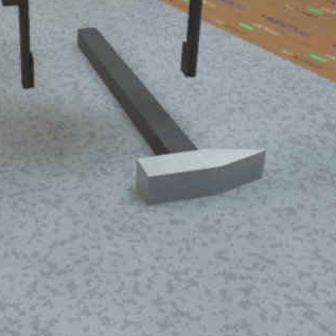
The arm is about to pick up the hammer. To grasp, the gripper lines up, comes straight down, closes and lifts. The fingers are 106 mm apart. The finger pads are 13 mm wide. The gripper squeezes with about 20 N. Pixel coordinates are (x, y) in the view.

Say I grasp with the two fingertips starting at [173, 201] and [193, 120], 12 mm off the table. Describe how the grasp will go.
It's held firmly, and lifts cleanly.
